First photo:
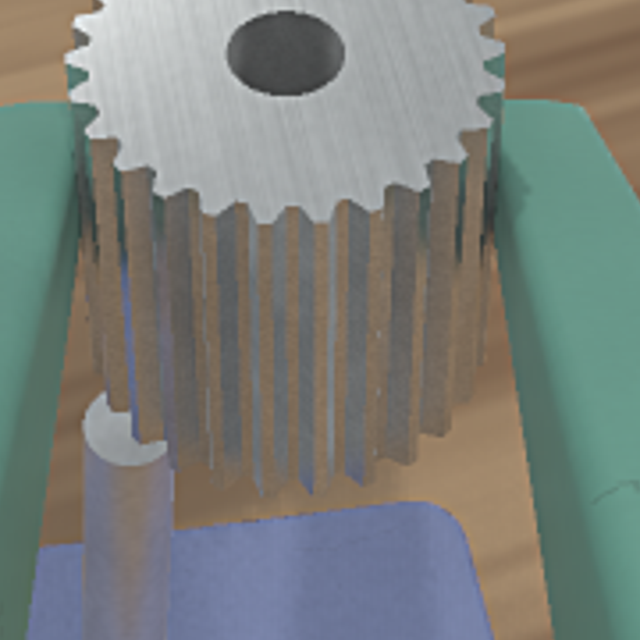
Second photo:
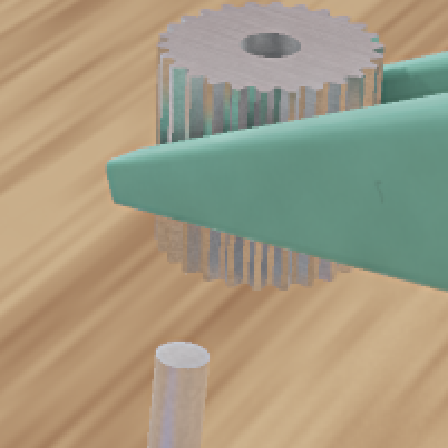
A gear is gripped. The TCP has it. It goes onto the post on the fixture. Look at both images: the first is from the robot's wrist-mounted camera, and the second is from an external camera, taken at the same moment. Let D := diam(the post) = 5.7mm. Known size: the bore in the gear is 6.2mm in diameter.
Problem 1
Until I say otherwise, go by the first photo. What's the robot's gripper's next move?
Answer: Tilt the gear's tail end 4° right, pivoting on its lower end. Move the gear 9 mm left and 1 mm farther from the camera. Then slide it straight on.
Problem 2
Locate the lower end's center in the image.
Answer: (287, 325)
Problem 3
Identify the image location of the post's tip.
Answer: (130, 425)
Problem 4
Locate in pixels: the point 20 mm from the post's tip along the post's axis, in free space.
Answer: (136, 211)
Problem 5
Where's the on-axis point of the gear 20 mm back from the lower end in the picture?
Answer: (285, 80)
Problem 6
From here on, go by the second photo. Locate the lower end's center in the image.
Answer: (263, 237)
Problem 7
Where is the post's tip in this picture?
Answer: (182, 355)
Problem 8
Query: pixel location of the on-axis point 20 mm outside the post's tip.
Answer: (198, 185)
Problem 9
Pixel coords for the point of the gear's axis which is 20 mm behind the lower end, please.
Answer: (269, 63)
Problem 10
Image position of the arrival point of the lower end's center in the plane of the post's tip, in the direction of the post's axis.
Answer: (252, 337)
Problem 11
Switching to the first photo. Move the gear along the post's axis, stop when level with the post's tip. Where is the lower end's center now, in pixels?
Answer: (275, 449)
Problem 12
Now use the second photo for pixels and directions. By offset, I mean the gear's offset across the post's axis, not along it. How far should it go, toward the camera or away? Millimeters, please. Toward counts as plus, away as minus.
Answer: +5 mm
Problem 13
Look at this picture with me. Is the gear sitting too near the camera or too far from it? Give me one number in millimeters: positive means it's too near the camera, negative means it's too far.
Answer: -5 mm
